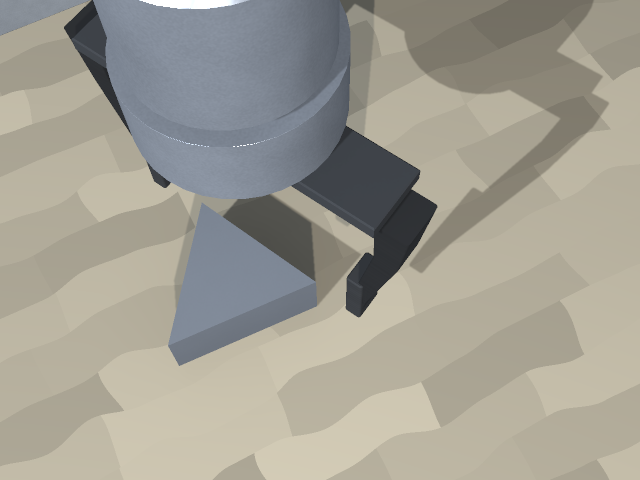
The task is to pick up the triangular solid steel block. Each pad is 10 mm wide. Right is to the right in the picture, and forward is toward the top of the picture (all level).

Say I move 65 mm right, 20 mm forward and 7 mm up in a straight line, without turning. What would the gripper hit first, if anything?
Nothing
